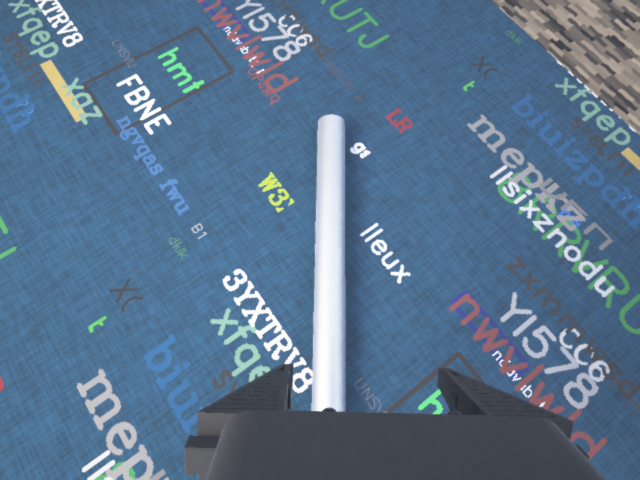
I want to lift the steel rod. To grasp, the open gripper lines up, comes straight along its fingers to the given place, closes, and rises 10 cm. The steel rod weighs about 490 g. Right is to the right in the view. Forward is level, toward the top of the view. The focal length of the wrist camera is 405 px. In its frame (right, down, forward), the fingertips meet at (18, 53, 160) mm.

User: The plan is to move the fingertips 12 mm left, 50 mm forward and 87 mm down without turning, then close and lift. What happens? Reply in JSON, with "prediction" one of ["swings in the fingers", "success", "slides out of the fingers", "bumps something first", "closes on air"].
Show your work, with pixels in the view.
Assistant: Open fingertips: (280, 291) and (369, 294)
Their height above the table: 7 mm
Way in: clear.
The fingers overlap it by 17 mm from their tips.
Width at the pads: 19 mm
Once gripped, the pads press on it head-on.
Weight: about 490 g
Center of mass: (330, 261)
The pads can hold that.
Answer: {"prediction": "success"}

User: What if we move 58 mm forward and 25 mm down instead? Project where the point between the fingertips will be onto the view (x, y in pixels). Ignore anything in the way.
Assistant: (354, 252)

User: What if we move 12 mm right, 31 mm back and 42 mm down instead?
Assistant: (381, 444)

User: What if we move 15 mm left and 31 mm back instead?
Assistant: (329, 463)

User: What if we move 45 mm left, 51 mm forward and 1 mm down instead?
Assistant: (257, 250)
